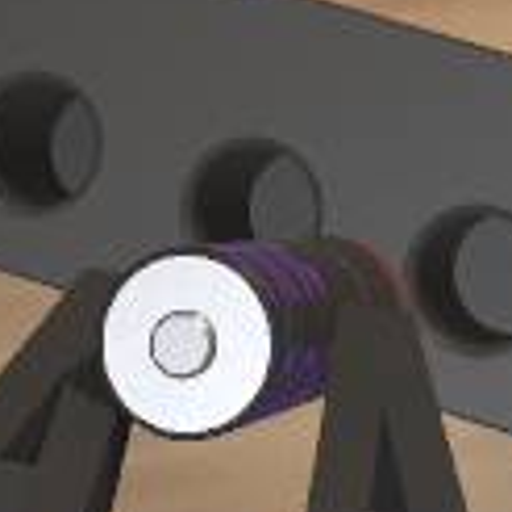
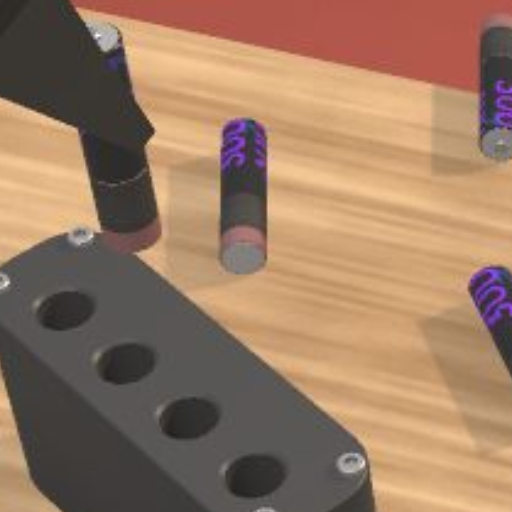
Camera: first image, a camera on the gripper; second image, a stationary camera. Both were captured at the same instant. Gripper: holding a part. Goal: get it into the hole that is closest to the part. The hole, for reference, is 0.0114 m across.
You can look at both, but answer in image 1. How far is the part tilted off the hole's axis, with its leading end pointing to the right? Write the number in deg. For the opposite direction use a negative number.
0

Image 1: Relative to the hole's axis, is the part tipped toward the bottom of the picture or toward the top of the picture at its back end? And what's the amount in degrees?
0°

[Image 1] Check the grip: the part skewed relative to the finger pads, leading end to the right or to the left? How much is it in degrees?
right, 9°

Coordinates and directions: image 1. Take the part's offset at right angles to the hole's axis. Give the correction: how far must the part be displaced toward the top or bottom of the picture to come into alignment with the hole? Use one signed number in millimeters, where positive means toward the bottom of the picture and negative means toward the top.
-1 mm

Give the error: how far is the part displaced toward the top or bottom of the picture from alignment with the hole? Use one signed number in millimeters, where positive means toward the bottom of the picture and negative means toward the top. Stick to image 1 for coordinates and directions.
+1 mm
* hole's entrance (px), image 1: (476, 280)
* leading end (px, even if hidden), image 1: (338, 310)
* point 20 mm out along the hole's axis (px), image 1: (441, 288)
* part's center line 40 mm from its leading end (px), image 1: (203, 340)
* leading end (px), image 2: (132, 235)
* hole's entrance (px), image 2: (188, 415)
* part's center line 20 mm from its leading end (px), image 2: (114, 149)
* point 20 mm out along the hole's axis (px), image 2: (171, 339)
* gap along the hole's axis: 45 mm
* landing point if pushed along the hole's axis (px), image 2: (171, 411)
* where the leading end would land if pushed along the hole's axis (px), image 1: (437, 288)
